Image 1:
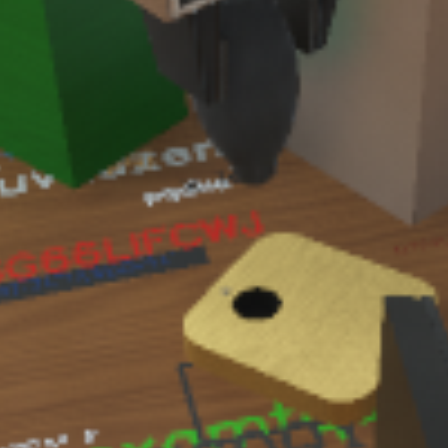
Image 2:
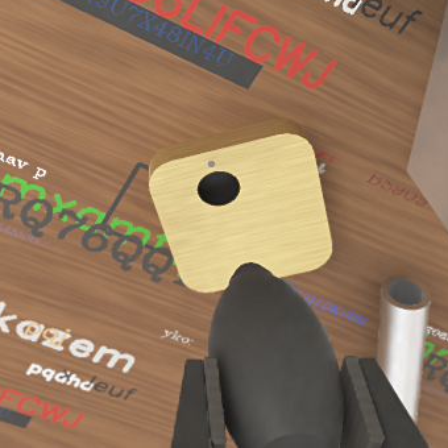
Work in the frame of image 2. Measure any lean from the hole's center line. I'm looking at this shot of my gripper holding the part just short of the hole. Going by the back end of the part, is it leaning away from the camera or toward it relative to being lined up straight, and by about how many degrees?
Toward the camera, 6°
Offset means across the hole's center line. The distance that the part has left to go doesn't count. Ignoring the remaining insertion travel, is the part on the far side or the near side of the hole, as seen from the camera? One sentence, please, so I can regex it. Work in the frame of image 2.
It is on the near side.
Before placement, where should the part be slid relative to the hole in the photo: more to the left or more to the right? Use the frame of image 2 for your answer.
It should be slid more to the left.
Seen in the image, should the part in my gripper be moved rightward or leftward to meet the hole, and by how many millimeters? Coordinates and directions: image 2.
Leftward, 3.4 mm
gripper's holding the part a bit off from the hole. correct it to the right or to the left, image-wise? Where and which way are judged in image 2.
to the left
